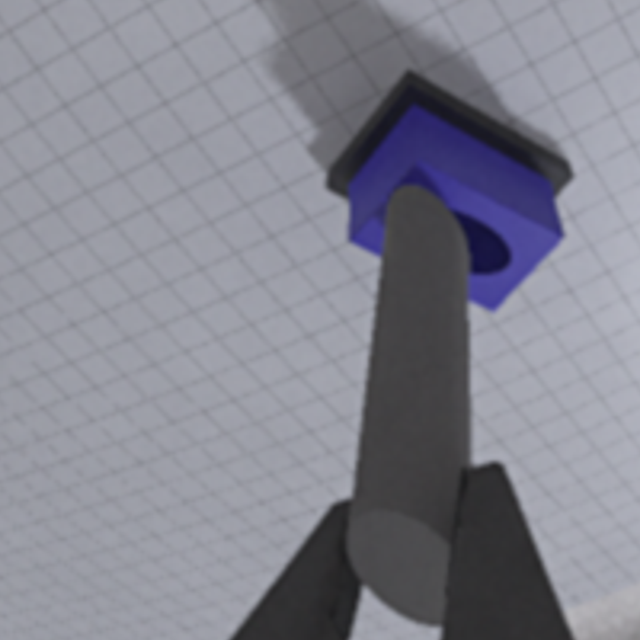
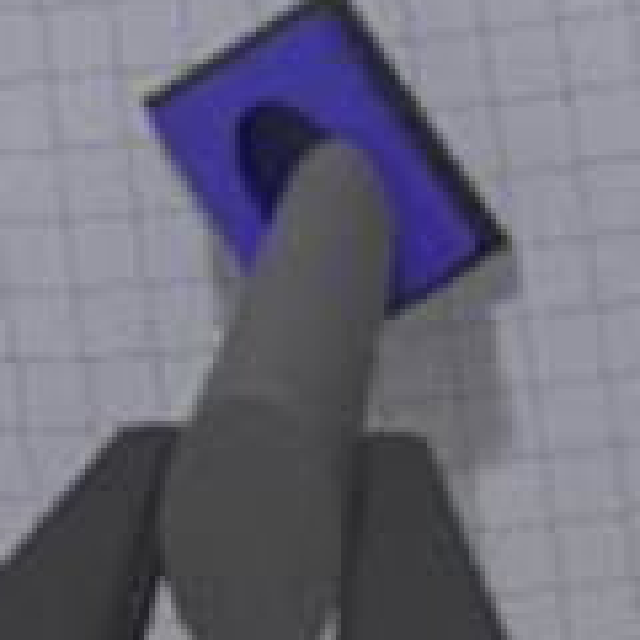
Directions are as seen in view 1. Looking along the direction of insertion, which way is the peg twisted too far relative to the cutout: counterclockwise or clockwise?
clockwise
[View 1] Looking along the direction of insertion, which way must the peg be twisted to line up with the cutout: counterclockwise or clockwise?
counterclockwise
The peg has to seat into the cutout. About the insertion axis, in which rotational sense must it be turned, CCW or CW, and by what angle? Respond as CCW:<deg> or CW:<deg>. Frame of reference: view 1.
CCW:33
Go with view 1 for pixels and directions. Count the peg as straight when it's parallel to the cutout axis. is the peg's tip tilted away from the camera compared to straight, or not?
yes
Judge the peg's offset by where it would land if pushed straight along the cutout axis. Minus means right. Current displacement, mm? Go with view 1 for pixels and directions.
6.6 mm
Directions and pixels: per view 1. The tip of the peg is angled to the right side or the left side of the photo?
It is angled to the right side.
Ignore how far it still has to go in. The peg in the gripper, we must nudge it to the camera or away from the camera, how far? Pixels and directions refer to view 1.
Away from the camera, 4.9 mm.
